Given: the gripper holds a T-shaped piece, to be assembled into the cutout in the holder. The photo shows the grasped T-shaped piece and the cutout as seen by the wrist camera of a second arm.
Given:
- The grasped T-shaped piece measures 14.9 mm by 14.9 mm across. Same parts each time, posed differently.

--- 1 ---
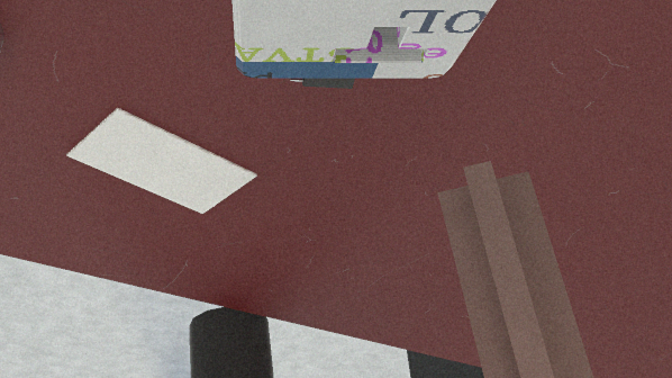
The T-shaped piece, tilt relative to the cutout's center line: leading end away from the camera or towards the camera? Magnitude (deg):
6° away
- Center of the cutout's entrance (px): (383, 46)
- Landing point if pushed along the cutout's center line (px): (467, 45)
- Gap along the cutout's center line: 23.2 mm

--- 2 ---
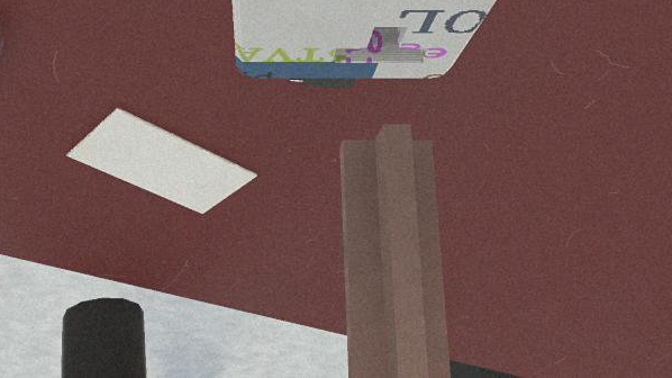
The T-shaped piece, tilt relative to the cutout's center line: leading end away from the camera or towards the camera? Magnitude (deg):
0°
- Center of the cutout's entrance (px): (383, 46)
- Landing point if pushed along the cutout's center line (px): (383, 46)
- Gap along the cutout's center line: 16.2 mm

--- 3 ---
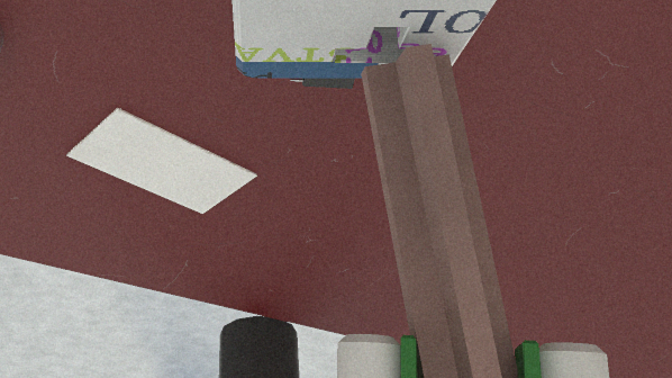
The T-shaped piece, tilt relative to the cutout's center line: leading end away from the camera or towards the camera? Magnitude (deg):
8° towards
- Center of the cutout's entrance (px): (383, 46)
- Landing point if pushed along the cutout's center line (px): (408, 46)
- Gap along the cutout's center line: 2.1 mm

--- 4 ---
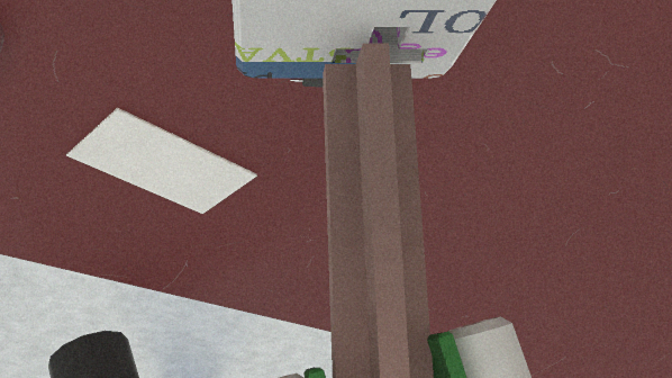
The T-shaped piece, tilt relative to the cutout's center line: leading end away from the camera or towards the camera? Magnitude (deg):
0°
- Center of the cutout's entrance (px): (383, 46)
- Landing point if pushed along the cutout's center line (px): (368, 47)
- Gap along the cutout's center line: 2.3 mm

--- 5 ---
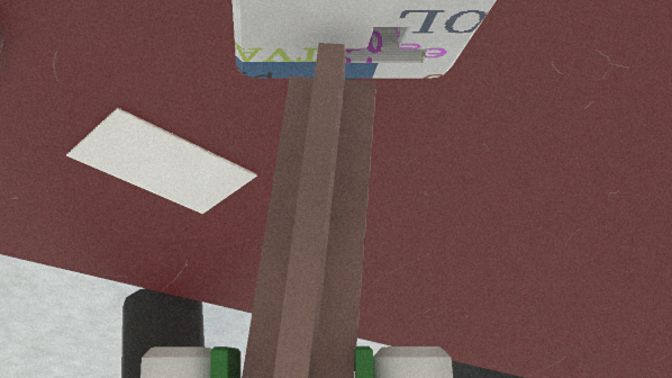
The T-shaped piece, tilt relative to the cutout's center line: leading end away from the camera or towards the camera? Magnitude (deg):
18° away
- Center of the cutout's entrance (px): (383, 46)
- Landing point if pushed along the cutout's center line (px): (331, 46)
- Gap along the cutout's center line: 4.7 mm

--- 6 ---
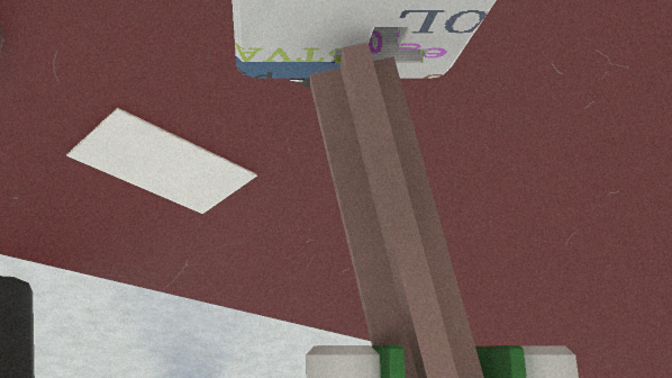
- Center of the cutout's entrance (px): (383, 46)
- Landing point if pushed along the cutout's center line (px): (352, 45)
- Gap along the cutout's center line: 2.8 mm

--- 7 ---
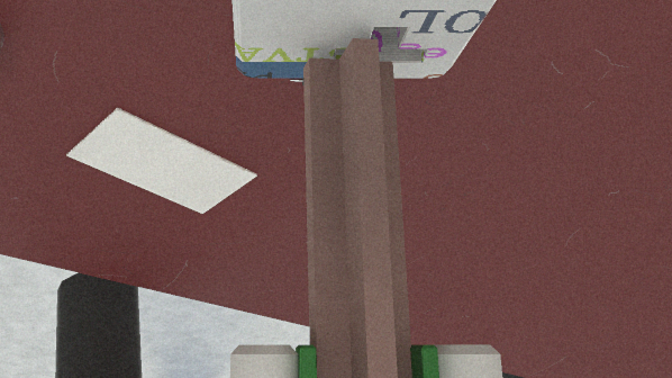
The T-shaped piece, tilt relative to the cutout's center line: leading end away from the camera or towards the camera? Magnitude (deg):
0°
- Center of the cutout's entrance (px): (383, 46)
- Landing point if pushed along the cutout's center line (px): (353, 45)
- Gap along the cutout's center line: 1.8 mm

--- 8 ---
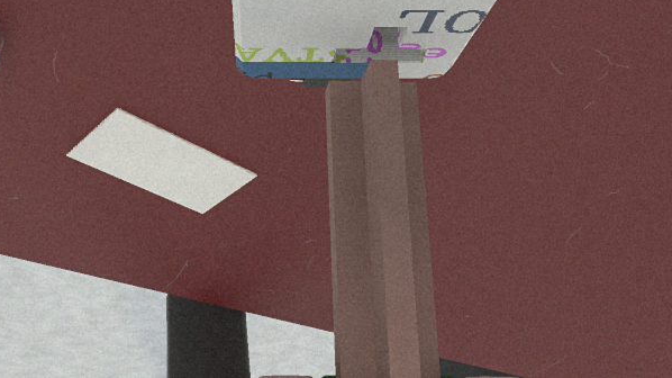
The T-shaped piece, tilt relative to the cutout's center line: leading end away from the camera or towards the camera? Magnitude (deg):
1° away
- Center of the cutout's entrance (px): (383, 46)
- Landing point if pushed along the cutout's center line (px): (373, 42)
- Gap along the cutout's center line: 6.3 mm
